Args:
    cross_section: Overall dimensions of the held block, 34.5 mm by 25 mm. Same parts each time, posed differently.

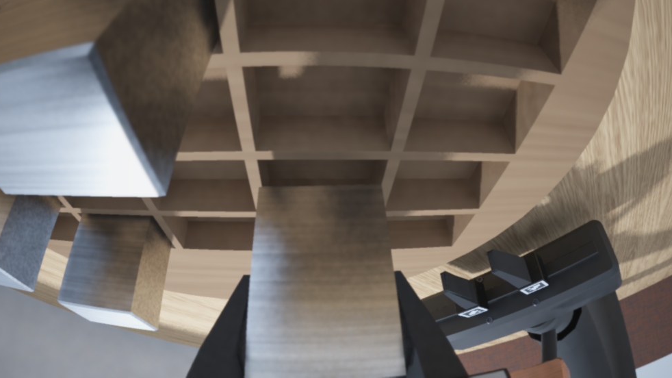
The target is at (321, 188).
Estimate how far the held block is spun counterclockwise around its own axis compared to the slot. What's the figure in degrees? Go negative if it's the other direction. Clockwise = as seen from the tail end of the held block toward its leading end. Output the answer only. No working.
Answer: 2
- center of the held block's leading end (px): (320, 208)
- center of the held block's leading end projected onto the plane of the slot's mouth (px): (320, 190)

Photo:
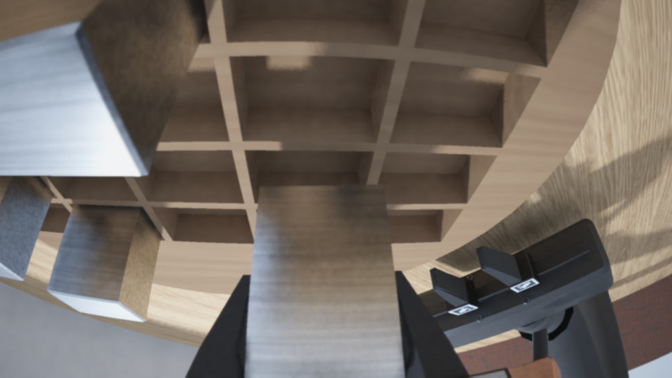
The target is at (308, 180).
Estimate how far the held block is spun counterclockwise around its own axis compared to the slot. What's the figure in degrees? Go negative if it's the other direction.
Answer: 3
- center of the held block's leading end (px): (322, 207)
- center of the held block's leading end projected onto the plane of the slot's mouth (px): (321, 182)

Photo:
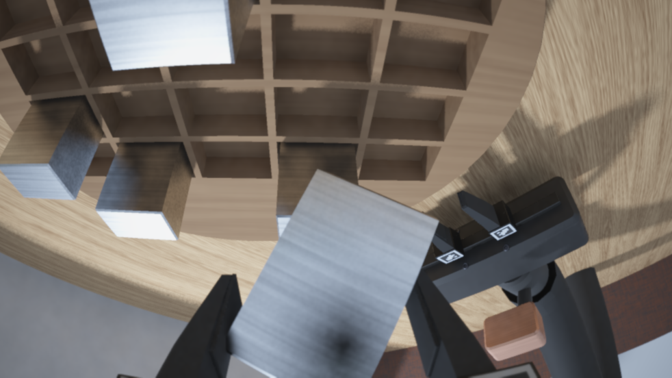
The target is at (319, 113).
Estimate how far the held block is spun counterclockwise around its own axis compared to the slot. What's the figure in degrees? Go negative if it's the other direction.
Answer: 4
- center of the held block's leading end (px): (374, 208)
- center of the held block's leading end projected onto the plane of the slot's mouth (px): (357, 85)

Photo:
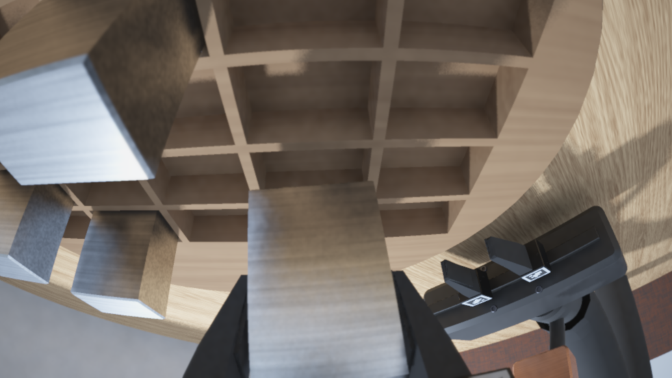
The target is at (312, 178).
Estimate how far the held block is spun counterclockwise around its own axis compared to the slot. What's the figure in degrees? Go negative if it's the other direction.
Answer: -1
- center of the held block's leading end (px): (312, 206)
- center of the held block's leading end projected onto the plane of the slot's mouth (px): (312, 170)

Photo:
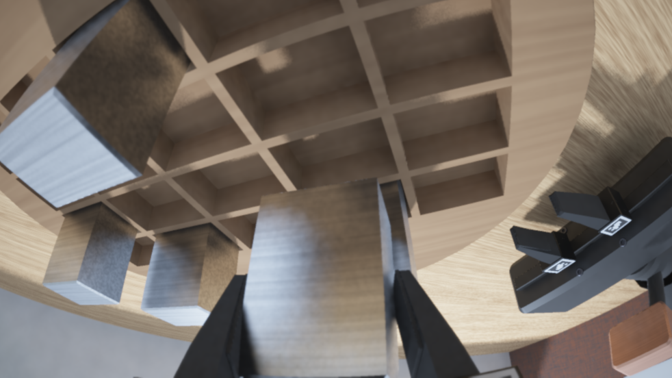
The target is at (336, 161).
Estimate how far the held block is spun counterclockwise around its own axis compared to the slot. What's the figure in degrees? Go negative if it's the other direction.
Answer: -3
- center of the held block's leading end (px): (329, 209)
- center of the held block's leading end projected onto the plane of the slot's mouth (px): (327, 165)

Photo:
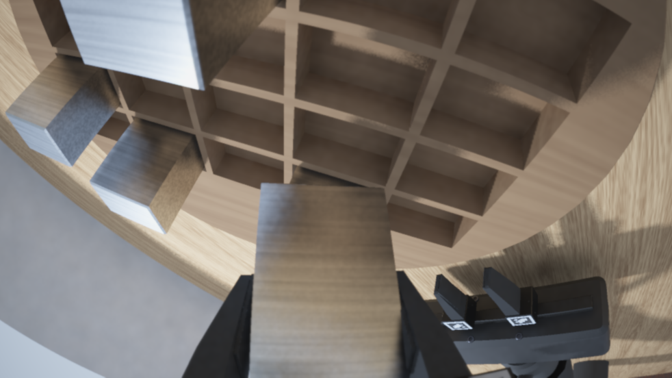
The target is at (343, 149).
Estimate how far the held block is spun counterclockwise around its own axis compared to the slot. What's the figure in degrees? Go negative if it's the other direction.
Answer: -1
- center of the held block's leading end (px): (319, 207)
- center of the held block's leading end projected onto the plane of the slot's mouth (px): (342, 144)

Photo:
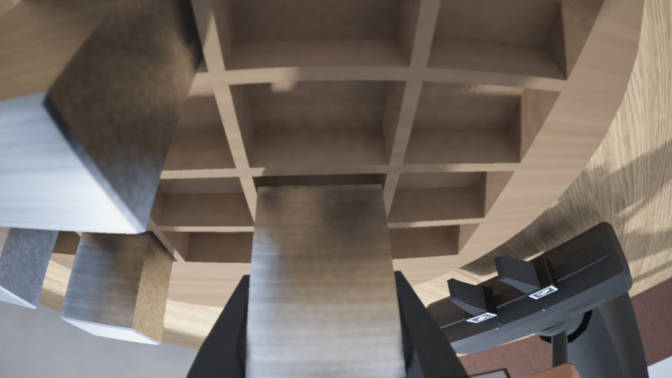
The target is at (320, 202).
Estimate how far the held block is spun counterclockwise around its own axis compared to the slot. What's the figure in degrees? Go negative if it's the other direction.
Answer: 0
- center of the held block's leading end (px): (320, 207)
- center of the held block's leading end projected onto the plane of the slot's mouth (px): (320, 202)

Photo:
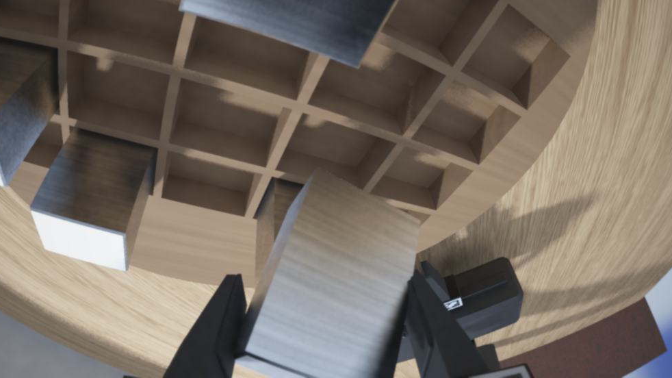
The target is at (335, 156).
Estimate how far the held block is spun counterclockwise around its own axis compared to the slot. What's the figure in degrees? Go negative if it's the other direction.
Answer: 0
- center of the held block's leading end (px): (352, 212)
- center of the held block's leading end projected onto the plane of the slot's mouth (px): (341, 149)
